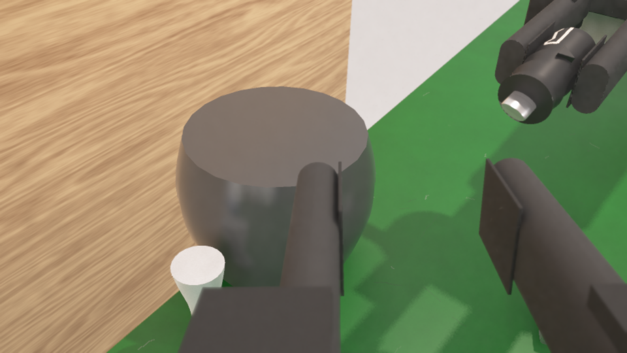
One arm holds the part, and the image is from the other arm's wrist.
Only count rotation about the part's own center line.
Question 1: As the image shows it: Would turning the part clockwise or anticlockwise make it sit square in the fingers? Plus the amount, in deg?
20° anticlockwise
